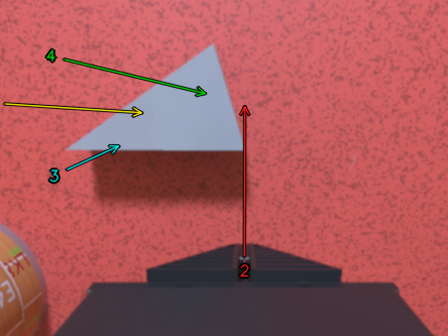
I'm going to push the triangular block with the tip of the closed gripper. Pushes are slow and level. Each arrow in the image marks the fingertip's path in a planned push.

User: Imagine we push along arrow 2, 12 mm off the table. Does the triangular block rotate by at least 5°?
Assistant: Yes.
